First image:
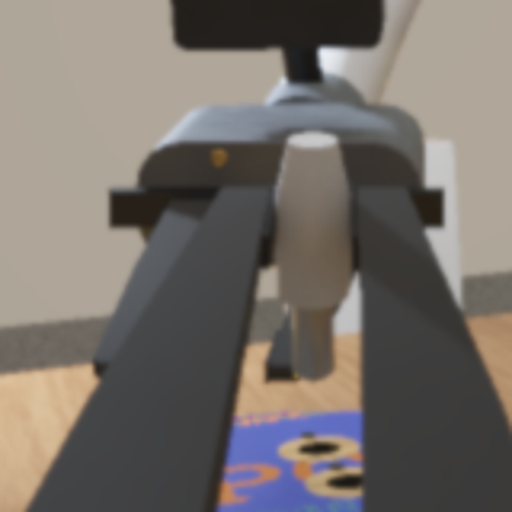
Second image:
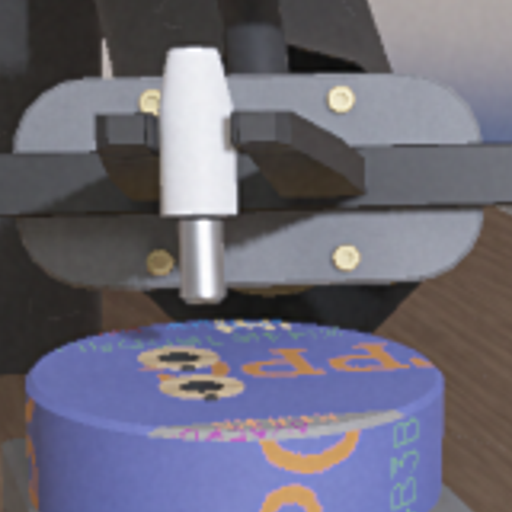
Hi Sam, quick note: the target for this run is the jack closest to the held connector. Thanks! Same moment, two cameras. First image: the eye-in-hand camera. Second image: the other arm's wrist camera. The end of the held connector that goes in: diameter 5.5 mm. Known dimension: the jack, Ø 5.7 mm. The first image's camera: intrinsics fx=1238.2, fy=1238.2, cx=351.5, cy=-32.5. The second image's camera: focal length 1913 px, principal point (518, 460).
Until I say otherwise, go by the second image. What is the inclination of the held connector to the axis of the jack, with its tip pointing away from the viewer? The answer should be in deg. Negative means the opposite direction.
-13

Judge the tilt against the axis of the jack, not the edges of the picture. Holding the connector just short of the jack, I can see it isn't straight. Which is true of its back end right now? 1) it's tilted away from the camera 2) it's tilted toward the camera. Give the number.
1

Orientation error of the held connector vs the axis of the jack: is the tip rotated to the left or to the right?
right

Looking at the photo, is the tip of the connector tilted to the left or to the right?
To the right.

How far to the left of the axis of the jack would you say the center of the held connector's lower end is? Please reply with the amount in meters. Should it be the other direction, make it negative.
-0.0004
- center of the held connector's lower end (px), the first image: (313, 374)
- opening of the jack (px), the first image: (319, 448)
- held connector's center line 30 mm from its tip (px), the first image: (312, 148)
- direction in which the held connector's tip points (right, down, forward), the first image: [0.00, 0.99, 0.15]
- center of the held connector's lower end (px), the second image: (203, 303)
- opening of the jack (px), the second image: (201, 386)
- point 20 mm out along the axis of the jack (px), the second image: (199, 230)
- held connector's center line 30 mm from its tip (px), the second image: (193, 60)
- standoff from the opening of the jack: 0.0101 m
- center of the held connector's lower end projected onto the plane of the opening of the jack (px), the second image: (204, 380)
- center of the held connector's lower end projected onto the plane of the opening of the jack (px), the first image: (317, 455)

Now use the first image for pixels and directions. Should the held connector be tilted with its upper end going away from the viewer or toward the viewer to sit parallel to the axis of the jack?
away
